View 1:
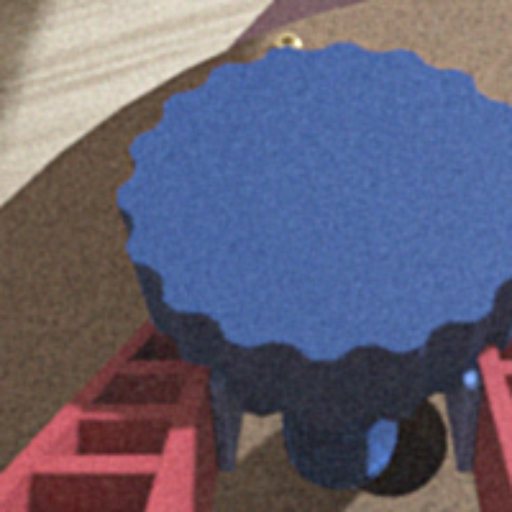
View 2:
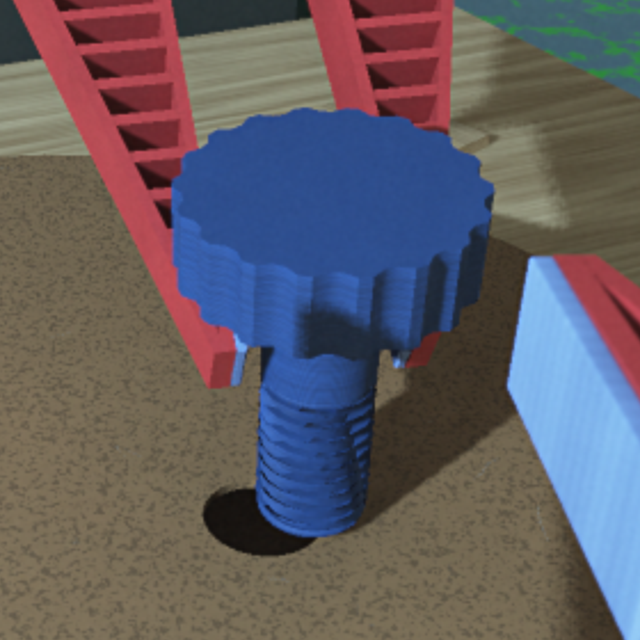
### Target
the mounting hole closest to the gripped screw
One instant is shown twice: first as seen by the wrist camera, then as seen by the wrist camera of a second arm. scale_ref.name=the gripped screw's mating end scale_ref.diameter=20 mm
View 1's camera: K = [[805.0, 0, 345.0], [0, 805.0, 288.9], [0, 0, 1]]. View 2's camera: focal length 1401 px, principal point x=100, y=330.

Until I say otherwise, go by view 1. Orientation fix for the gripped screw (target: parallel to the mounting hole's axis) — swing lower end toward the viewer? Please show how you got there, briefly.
Lower end at x=339, y=439
50 mm back along its center line: x=336, y=267
If it were straight, that would be at x=308, y=301
The difference has a component of 30.9 px away from the viewer
At about 6.75 px/mm, that's 30.9 / 6.75 = 4.6 mm
Its top leans asin(4.6 / 50) = 5° that way, so its lower end points toward the viewer
Answer: no
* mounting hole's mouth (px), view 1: x=388, y=438
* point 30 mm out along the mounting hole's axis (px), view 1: x=383, y=369
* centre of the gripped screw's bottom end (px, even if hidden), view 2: x=310, y=500
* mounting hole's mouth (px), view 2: x=262, y=516
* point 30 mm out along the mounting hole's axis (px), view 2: x=275, y=377
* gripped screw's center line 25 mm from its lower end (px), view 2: x=317, y=395
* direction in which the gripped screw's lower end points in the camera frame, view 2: [0.05, 0.79, 0.61]
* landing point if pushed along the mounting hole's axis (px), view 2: x=309, y=511
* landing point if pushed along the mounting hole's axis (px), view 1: x=340, y=444

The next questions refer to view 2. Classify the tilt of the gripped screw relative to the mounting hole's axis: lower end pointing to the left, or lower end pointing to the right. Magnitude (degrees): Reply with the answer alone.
2° right

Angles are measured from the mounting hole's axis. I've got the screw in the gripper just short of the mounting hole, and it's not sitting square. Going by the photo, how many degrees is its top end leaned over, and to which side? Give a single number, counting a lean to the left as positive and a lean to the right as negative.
2°

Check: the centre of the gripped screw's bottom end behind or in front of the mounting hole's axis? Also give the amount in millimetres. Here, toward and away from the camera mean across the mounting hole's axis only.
3.3 mm behind

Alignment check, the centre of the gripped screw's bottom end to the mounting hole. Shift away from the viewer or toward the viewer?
toward
